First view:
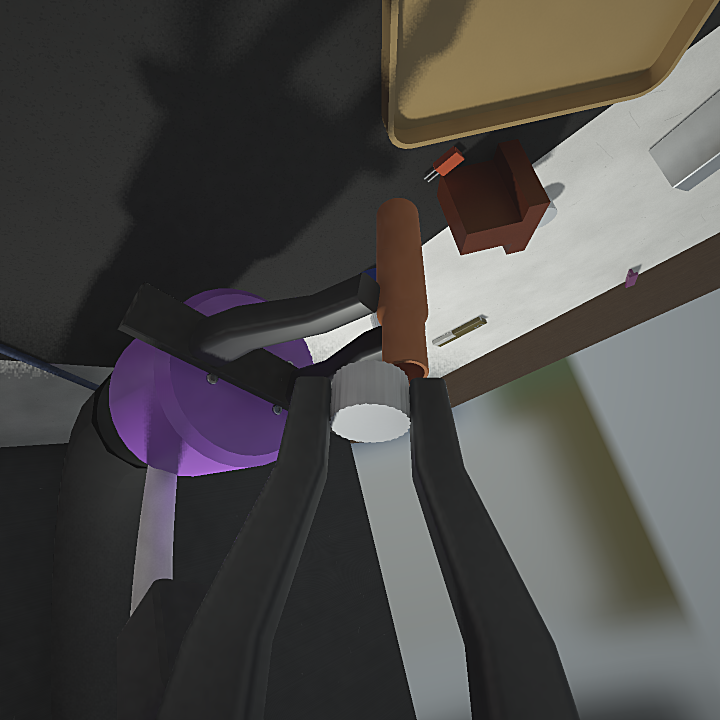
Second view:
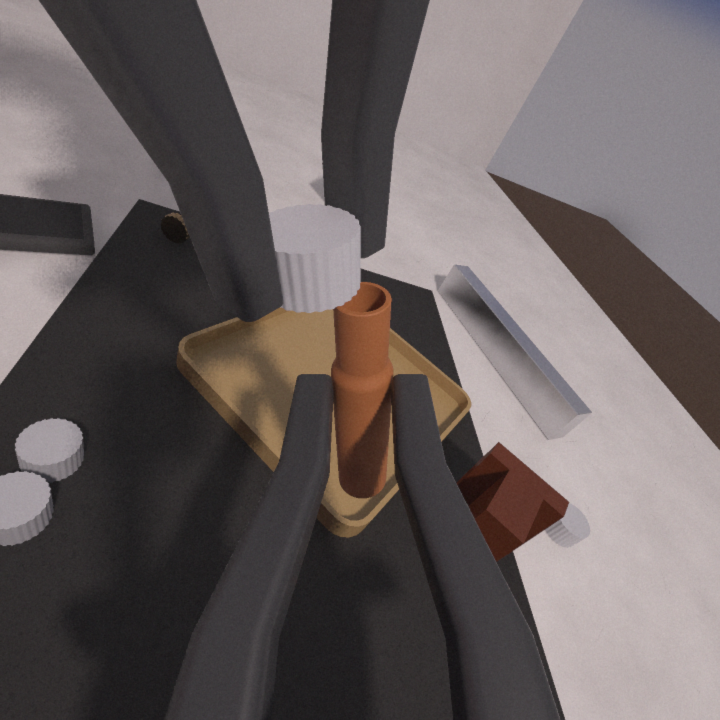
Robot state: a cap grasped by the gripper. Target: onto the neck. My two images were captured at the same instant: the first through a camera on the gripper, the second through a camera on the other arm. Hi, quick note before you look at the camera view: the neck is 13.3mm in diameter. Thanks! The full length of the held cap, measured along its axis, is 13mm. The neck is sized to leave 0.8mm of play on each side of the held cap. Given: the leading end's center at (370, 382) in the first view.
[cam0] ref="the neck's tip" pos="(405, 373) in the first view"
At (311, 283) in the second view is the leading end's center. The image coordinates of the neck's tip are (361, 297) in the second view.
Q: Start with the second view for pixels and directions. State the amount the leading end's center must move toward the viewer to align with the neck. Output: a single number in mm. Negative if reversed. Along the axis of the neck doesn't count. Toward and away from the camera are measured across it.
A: -3.3
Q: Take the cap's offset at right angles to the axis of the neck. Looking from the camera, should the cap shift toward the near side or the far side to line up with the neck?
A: Far side
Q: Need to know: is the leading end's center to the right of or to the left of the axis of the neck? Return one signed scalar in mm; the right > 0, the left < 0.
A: -10.7
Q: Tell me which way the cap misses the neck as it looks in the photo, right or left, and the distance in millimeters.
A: Left, 10.7 millimeters
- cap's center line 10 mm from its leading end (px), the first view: (370, 415)
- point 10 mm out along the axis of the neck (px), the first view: (407, 404)
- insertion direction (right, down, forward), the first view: [0.02, -0.79, 0.61]
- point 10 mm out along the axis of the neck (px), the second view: (361, 258)
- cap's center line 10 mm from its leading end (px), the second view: (307, 239)
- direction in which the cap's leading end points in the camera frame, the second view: [0.00, 0.73, 0.68]
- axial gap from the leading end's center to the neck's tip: 6.5 mm
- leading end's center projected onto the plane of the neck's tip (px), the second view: (314, 308)
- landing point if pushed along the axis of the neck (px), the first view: (370, 363)
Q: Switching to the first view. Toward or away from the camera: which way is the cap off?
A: Toward the camera
